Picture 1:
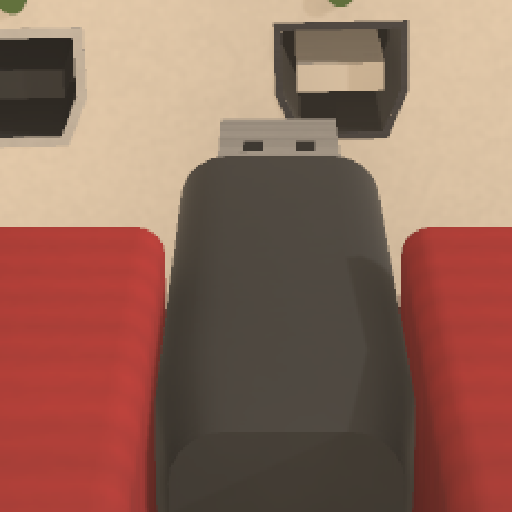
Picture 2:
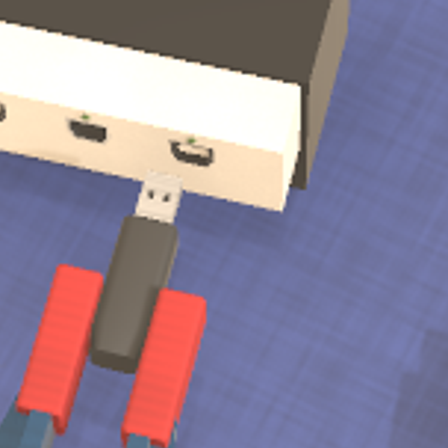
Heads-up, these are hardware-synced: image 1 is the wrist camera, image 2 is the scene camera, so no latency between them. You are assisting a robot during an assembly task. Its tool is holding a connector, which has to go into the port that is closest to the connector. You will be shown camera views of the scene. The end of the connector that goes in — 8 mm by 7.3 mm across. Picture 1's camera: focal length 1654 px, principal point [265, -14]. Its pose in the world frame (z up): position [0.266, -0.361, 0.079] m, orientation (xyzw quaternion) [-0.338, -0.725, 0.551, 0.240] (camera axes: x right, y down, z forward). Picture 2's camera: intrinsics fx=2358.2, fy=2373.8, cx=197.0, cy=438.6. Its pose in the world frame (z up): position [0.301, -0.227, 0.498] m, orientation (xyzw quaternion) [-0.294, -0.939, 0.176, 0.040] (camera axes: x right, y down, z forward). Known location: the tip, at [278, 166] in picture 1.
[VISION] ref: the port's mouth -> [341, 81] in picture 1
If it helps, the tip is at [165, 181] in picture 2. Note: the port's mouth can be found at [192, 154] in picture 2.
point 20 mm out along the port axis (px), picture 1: [355, 189]
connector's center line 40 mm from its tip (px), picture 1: [285, 475]
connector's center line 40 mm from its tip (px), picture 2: [118, 344]
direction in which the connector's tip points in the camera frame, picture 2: [0.25, -0.90, 0.36]
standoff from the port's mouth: 5.6 mm
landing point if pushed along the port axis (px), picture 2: [172, 159]
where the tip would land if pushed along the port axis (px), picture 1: [277, 138]
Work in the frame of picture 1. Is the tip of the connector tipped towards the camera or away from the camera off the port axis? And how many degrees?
away, 1°
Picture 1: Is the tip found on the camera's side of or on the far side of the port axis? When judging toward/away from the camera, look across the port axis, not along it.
far side
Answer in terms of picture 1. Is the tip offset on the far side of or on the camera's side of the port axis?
far side
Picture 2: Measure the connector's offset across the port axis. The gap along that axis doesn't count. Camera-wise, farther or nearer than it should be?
Farther
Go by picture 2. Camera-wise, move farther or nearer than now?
Nearer
